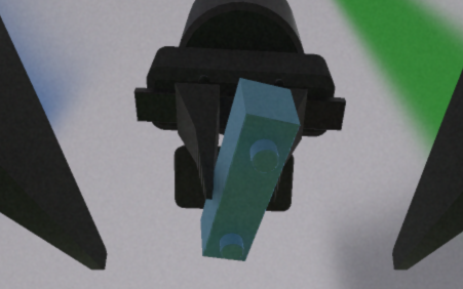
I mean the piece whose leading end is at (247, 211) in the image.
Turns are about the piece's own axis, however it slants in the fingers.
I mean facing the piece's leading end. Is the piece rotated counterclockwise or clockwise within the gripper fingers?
Clockwise
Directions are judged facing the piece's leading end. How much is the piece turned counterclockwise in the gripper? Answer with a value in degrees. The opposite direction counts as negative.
-13
